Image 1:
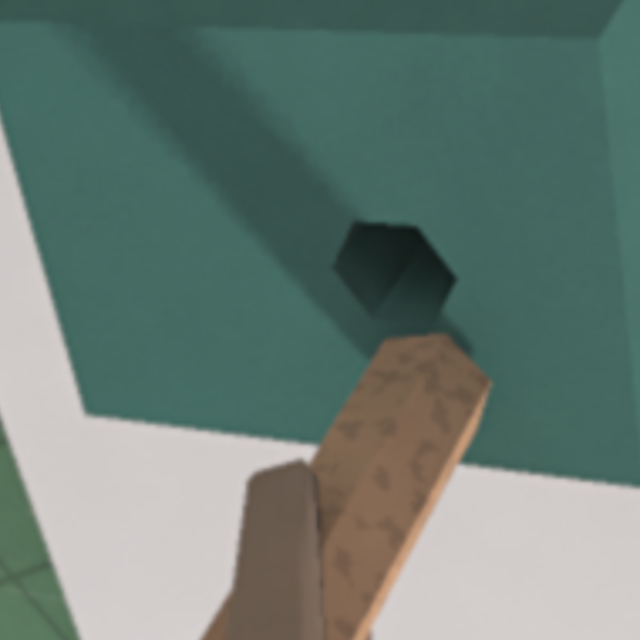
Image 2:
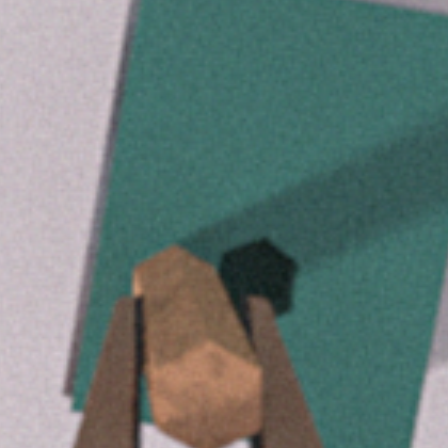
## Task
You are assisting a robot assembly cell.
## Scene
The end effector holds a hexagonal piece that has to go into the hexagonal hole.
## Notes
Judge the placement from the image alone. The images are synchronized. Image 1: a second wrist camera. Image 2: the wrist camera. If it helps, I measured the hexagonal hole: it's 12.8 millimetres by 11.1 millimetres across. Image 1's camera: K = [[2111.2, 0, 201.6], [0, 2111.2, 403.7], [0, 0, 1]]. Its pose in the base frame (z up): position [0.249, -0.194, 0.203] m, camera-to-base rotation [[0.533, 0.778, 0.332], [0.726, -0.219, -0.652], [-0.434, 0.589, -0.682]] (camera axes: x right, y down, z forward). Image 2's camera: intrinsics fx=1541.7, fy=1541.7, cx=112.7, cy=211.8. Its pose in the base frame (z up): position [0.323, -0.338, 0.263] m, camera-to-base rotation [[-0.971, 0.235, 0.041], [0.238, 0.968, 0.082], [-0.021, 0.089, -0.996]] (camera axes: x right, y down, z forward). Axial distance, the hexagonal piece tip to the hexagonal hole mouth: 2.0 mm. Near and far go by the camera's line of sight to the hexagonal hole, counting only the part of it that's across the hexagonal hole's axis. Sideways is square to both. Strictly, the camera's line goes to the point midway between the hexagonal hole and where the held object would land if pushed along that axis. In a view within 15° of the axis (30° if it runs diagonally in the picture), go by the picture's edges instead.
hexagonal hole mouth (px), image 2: (257, 282)
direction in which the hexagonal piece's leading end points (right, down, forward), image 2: [-0.03, -0.16, 0.99]
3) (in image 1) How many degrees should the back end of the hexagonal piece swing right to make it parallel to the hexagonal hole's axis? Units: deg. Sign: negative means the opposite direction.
-1
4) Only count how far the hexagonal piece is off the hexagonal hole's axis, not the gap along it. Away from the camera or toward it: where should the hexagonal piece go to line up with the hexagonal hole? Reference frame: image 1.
Toward it
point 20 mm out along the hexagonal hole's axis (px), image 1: (308, 398)
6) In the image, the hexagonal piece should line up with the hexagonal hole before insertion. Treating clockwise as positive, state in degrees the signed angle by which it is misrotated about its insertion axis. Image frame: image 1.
-9°
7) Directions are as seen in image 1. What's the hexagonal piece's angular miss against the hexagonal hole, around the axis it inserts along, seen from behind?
9 degrees counterclockwise
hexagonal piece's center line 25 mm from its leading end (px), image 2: (187, 334)
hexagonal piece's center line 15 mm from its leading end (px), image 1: (379, 474)
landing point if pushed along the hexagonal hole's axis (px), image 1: (437, 373)
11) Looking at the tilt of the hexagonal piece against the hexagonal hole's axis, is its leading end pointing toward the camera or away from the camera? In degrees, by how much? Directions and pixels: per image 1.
5 deg away
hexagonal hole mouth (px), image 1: (394, 273)
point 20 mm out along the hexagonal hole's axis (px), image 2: (269, 303)
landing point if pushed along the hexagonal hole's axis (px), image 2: (173, 287)
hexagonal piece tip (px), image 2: (173, 289)
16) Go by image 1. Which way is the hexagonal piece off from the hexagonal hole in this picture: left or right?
right
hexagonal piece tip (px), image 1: (430, 385)
